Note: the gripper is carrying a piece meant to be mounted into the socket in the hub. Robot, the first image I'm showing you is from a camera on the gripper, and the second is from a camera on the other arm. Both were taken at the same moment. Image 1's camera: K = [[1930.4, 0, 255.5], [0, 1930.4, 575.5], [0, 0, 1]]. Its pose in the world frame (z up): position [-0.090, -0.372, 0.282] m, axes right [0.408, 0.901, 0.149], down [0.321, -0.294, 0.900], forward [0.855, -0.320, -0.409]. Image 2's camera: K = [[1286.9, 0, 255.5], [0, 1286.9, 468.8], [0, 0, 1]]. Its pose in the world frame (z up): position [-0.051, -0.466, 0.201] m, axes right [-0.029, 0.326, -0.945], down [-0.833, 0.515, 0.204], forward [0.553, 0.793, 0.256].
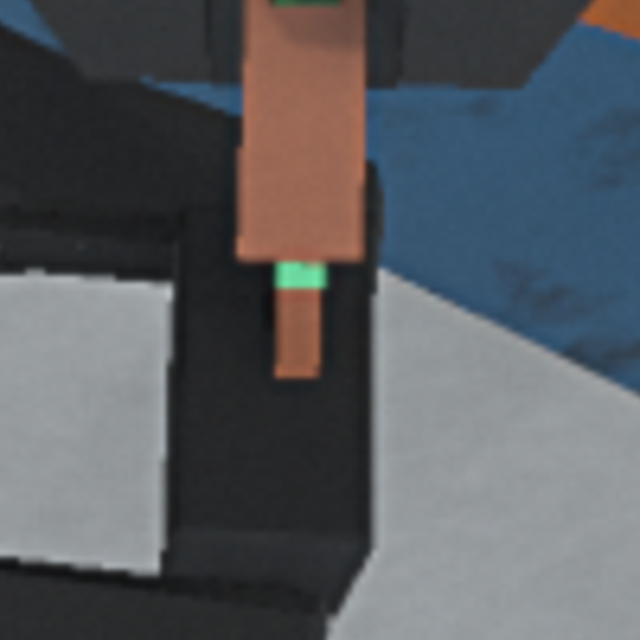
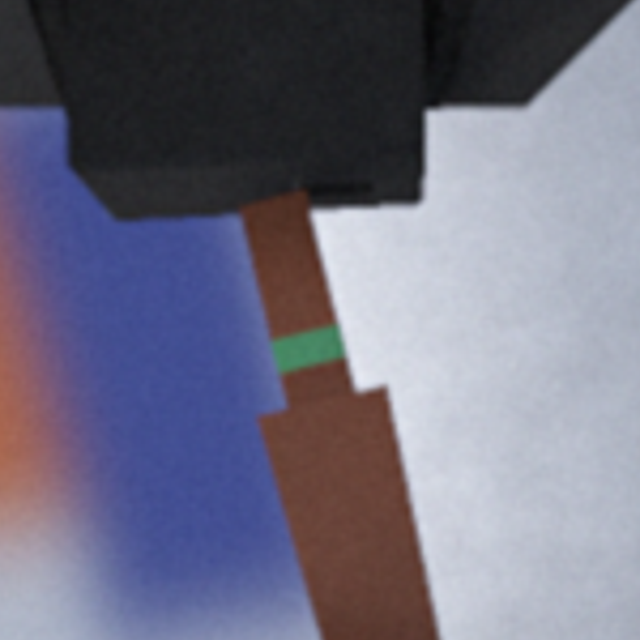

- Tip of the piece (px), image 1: (298, 349)
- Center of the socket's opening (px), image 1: (290, 292)
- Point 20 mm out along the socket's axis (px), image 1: (327, 144)
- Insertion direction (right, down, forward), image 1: [-0.09, 0.27, 0.96]
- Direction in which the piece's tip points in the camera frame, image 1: [0.01, 0.47, 0.88]
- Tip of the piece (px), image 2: (273, 205)
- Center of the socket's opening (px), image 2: (334, 189)
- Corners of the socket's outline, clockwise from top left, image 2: (294, 185), (372, 181), (373, 194), (298, 198)
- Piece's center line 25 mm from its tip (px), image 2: (360, 556)
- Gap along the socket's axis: 1 mm
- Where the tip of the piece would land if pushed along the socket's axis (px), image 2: (273, 195)
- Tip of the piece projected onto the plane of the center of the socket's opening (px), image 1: (296, 353)
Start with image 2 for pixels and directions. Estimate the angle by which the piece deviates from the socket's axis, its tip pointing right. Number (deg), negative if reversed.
-12
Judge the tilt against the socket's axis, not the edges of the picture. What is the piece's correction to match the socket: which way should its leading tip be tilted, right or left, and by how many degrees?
Right, 12 degrees
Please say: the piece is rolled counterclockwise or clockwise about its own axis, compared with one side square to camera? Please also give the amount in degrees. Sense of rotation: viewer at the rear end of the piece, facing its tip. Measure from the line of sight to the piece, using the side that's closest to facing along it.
Can't tell exactly from this view: somewhere between 18° clockwise and 12° counterclockwise. I'd look again from closer, or from another side.
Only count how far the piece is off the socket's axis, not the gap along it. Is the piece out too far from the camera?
Yes
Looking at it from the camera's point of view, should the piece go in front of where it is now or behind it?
front
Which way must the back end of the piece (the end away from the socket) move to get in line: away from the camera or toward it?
Away from the camera
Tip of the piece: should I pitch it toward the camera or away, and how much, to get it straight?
Toward, 6°
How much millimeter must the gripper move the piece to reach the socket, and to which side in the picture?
4 mm to the right
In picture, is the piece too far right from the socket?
No
